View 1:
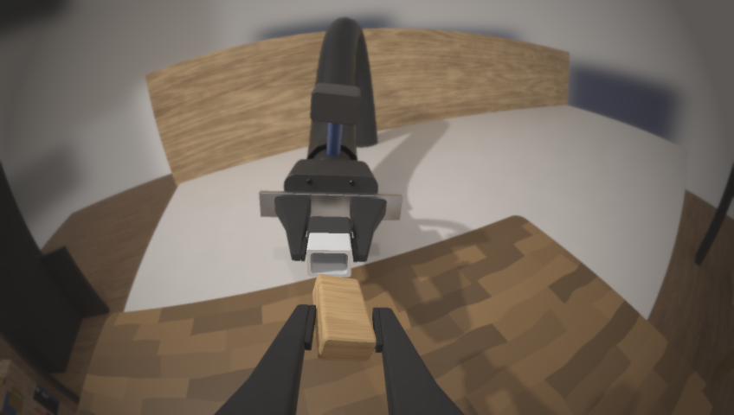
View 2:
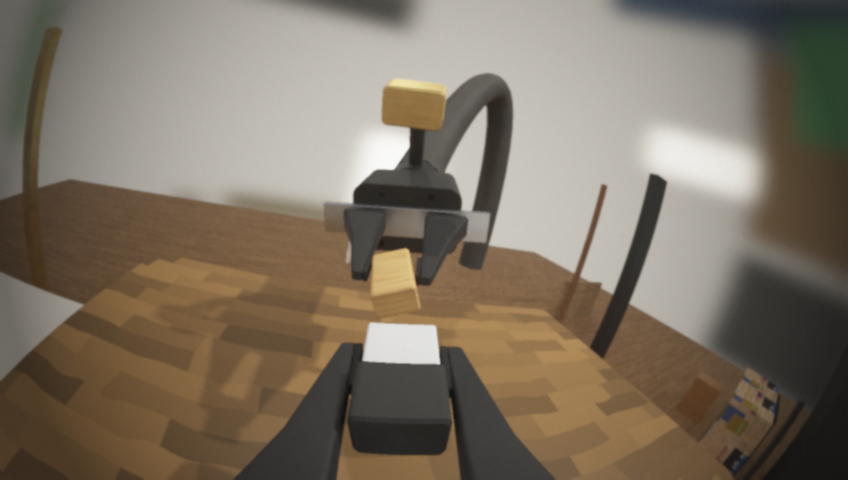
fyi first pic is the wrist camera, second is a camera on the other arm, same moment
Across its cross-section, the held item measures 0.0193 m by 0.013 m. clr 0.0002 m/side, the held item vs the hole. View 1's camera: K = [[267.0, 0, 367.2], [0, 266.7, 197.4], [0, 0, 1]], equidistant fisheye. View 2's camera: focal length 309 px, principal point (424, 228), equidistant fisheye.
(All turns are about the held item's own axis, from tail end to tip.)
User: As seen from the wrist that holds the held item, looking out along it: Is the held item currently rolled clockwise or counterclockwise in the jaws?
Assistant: Clockwise

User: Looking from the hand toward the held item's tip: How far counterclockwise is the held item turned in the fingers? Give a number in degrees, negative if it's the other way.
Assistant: -14
